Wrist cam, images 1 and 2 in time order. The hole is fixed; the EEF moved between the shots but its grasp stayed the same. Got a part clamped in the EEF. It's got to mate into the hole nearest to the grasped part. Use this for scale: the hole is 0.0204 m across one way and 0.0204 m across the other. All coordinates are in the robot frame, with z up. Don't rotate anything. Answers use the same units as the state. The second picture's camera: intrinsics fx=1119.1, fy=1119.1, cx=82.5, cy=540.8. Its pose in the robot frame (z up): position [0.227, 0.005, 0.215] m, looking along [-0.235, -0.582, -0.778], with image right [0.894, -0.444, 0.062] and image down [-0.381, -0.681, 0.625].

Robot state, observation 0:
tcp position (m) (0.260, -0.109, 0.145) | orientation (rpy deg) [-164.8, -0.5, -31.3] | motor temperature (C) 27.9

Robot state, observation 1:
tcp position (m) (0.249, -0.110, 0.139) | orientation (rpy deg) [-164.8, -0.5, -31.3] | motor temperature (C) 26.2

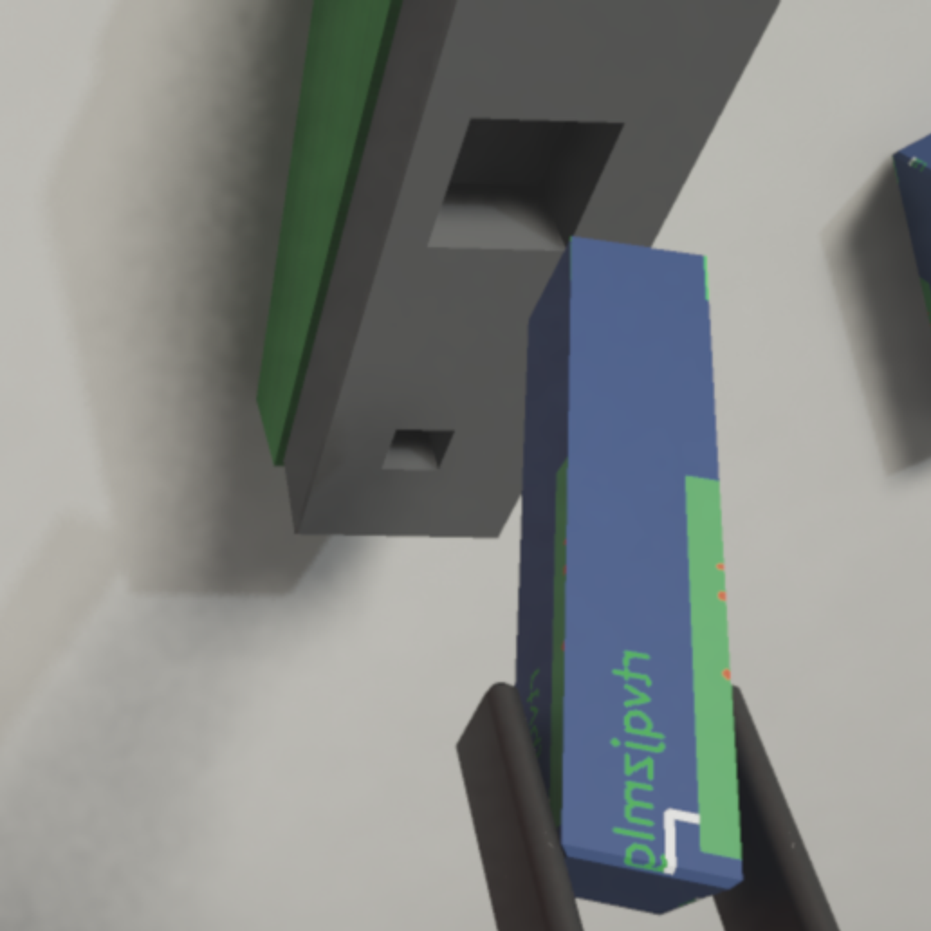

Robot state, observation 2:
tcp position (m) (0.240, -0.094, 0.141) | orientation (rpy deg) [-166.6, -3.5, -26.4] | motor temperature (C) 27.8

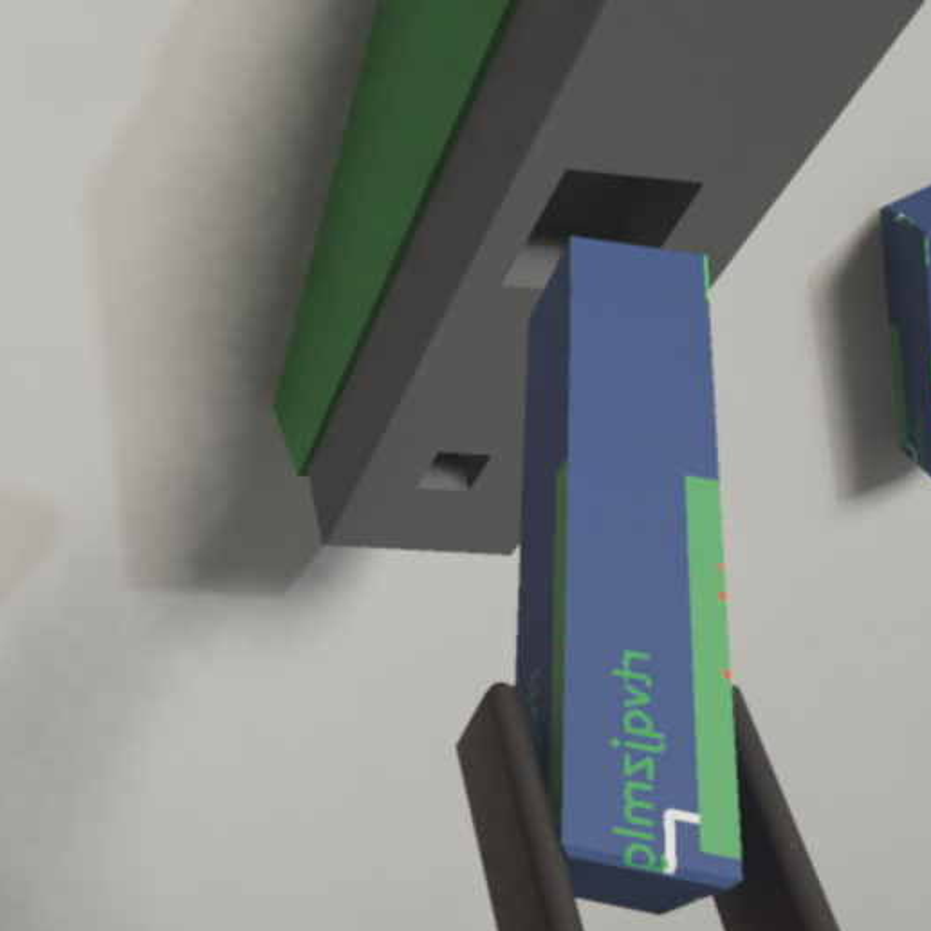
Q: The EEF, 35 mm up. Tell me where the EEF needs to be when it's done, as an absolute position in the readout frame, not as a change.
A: (0.240, -0.094, 0.176)

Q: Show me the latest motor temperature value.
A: 27.8 C
